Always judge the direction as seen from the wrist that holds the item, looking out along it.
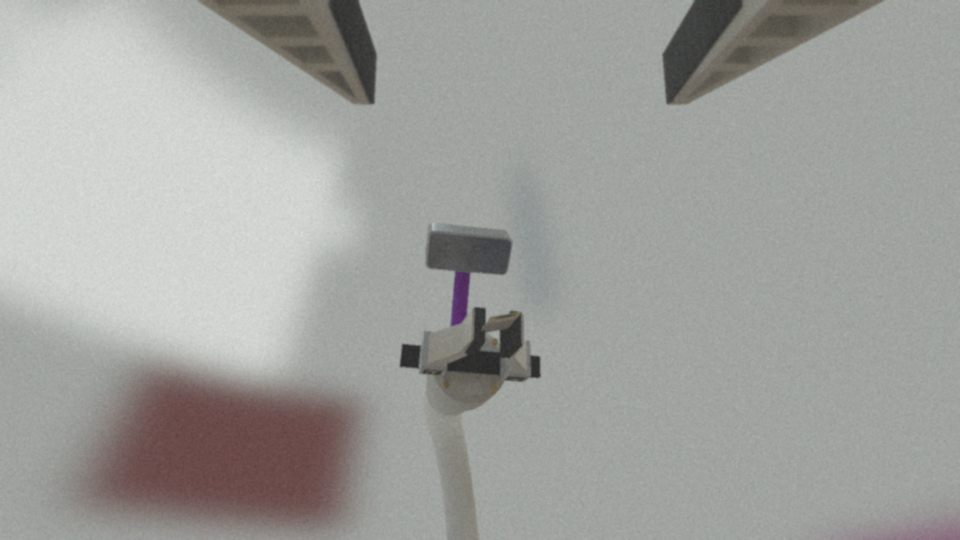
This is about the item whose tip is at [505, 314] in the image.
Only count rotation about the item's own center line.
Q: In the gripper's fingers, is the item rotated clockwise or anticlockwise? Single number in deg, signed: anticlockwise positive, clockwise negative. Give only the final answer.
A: -16
